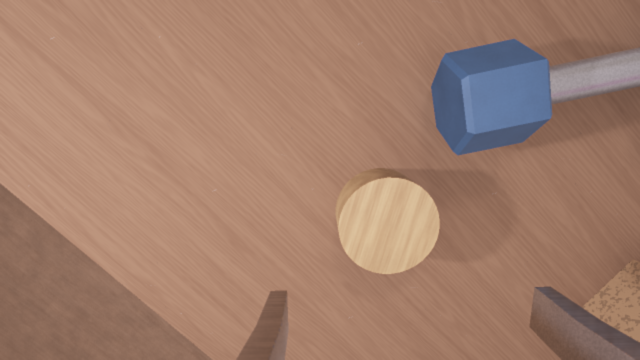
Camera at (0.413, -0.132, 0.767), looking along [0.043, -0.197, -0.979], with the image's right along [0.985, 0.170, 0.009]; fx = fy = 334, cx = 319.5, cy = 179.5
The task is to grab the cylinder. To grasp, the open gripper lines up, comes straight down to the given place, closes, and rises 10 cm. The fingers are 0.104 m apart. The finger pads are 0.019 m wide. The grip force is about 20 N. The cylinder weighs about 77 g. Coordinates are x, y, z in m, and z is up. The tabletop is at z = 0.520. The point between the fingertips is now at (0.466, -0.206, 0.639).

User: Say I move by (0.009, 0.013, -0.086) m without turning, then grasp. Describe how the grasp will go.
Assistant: It's held firmly, and lifts cleanly.

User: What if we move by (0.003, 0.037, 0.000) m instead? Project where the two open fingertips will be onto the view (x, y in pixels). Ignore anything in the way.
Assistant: (308, 231) and (564, 228)

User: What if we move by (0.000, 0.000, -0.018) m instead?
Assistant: (291, 289) and (508, 285)

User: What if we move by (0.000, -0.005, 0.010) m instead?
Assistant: (283, 337) and (544, 332)
